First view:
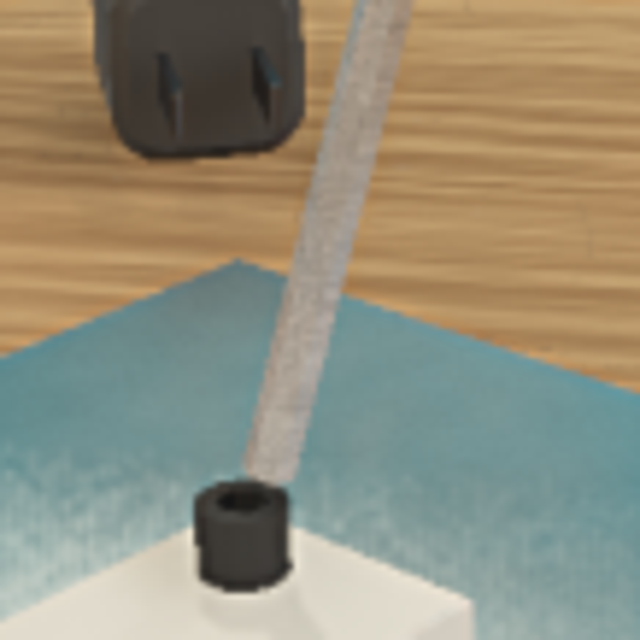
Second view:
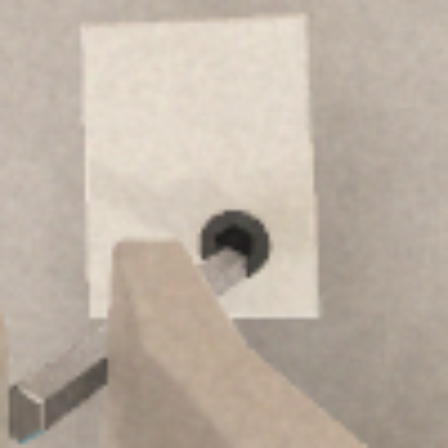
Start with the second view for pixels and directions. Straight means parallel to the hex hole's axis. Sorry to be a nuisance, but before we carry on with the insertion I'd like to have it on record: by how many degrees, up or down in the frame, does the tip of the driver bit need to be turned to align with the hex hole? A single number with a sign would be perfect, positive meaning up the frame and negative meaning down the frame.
-8°

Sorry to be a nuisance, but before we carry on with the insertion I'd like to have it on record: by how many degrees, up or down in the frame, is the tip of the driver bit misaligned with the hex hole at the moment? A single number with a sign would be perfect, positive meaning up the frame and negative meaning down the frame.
+8°

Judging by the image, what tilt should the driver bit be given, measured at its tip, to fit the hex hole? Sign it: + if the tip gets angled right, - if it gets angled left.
-12°

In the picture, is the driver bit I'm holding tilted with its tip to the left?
No

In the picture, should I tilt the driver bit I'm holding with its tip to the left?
Yes

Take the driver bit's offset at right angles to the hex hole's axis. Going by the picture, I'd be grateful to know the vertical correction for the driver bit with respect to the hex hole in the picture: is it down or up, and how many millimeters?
Up, 2.6 mm
